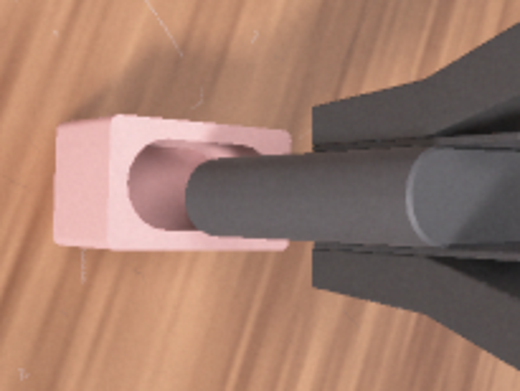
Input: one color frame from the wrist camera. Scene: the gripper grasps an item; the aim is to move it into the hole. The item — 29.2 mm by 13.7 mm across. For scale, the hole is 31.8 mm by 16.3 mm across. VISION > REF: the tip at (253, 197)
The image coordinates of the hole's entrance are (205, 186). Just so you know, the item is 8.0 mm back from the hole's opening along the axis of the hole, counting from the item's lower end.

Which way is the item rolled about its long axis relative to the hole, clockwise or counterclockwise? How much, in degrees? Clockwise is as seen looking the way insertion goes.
counterclockwise, 2.2°
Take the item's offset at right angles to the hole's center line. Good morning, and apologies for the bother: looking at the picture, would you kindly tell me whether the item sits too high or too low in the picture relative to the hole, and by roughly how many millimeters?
Too low, by 2.1 mm
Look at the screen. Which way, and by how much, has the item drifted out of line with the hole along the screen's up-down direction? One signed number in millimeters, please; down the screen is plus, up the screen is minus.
+2.1 mm
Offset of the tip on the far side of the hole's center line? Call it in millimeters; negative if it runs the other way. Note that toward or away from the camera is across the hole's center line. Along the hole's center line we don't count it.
5.0
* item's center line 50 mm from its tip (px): (457, 196)
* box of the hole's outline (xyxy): [128, 139, 274, 231]
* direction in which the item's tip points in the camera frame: [-0.63, 0.01, 0.78]
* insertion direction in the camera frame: [-0.63, 0.00, 0.78]
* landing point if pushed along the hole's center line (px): (228, 197)
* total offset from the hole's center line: 5.4 mm
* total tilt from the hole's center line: 0.0°
